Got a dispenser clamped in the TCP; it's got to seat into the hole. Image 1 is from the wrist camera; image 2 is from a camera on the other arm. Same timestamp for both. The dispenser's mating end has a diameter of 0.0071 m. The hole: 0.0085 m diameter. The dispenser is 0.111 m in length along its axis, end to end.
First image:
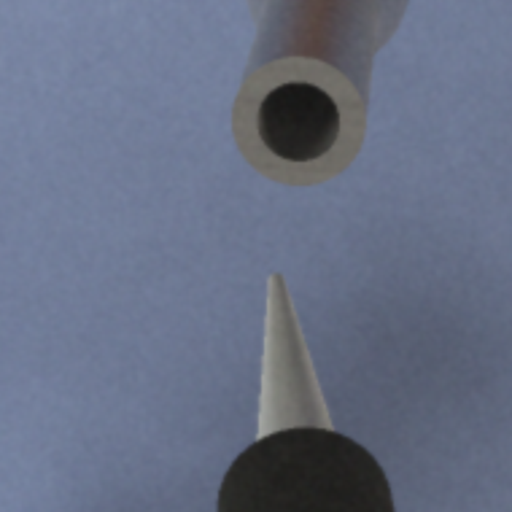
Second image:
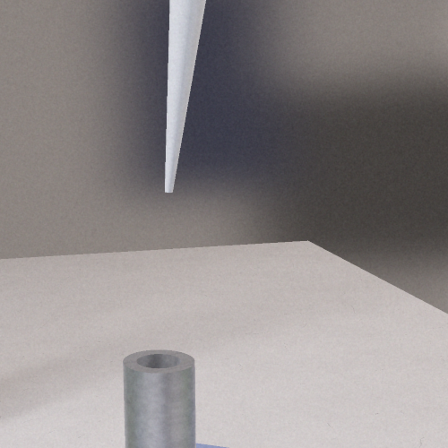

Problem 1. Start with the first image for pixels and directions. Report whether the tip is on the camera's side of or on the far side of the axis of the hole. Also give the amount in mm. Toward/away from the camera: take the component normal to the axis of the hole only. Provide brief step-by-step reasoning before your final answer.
The first image: tip at [276, 280], hole at [298, 121]
The second image: tip at [168, 192], hole at [158, 361]
Let g be the gap along the axis, d the offset away from the first image's camera, and s the offset to the right in the first image
s ≈ 1.0 mm
In the first image it looks 13.9 mm out along the axis: 0.3 g + 0.95 d - 0.01 s = 13.9
In the second image it looks 29.9 mm out along the axis: 0.95 g - 0.3 d + 0.11 s = 29.9
Solving: g = 32.7 mm, d = 4.3 mm
Answer: far side, 4.3 mm
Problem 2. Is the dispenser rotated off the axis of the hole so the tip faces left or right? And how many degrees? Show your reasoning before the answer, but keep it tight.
Tip at [276, 280]
30 mm back along its center line: [296, 437]
If it were straight, that would be at [247, 427]
The difference has a component of 49.5 px right
At about 13.51 px/mm, that's 49.5 / 13.51 = 3.7 mm
Its rear end leans asin(3.7 / 30) = 7° that way, so its tip points left
Answer: left, 7°
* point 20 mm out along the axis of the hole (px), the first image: [284, 185]
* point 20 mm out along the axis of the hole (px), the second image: [156, 258]
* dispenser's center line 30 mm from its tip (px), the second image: [185, 22]
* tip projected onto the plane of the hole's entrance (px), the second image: [171, 367]
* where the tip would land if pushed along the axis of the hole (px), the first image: [300, 162]
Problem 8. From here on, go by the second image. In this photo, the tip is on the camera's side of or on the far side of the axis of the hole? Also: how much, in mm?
camera's side, 3.6 mm
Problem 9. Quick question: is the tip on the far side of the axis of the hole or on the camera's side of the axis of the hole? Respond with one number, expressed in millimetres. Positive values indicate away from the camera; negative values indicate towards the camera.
-3.6
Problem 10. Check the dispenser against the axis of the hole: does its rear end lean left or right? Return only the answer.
right
